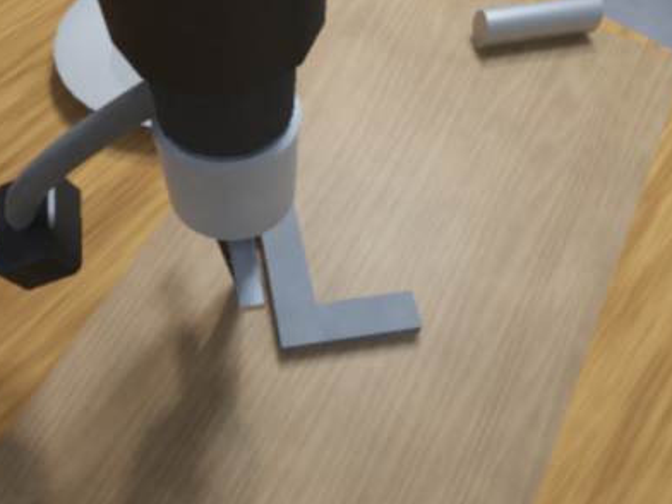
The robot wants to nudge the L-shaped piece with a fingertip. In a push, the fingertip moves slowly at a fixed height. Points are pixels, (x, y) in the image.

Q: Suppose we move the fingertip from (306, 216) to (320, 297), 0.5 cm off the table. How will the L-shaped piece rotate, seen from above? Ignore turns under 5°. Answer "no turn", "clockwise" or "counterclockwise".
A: no turn
